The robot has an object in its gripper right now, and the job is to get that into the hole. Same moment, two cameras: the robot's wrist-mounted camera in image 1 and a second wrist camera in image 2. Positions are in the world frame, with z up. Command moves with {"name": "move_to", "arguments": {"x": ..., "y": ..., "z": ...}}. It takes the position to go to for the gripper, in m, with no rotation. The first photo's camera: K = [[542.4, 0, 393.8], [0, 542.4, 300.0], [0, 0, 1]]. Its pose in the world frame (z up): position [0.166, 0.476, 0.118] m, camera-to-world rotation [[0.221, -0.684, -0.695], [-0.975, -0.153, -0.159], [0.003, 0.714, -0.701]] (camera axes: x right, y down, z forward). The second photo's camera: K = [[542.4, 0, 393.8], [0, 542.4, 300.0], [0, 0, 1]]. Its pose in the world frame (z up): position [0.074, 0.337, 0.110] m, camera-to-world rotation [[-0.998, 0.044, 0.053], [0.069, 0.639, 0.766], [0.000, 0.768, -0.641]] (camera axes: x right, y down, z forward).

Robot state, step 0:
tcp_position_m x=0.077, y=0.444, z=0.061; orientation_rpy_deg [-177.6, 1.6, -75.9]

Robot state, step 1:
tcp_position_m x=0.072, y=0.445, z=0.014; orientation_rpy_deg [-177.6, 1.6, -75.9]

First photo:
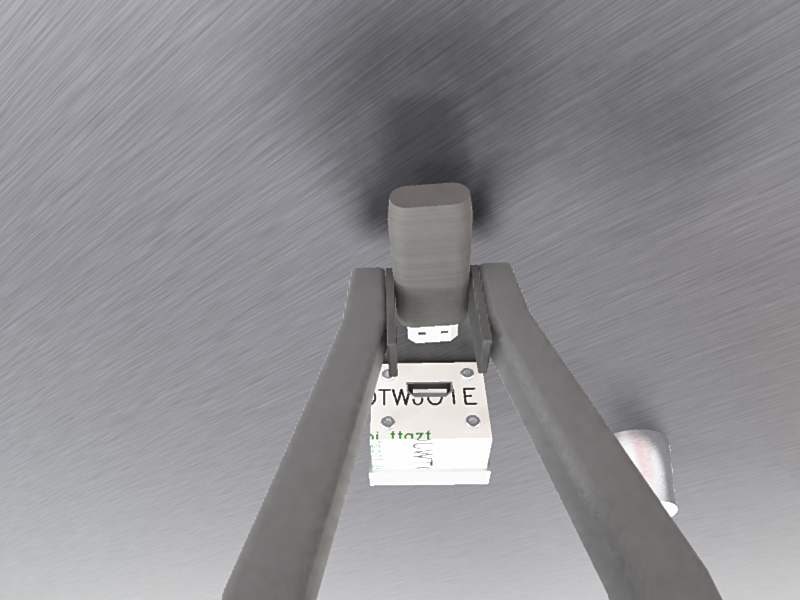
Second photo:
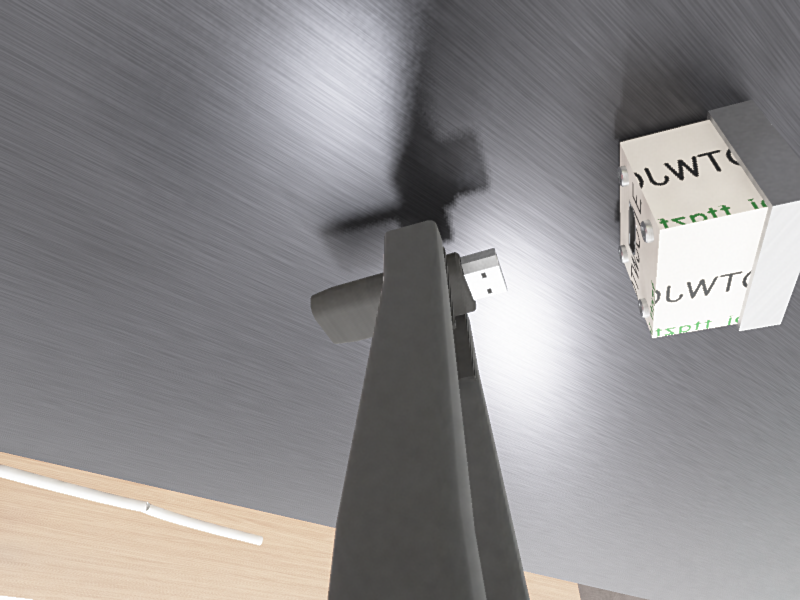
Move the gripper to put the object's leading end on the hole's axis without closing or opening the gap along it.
{"name": "move_to", "arguments": {"x": 0.072, "y": 0.445, "z": 0.010}}

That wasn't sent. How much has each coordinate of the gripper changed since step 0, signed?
x=-0.005, y=0.001, z=-0.047

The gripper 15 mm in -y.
{"name": "move_to", "arguments": {"x": 0.072, "y": 0.430, "z": 0.014}}
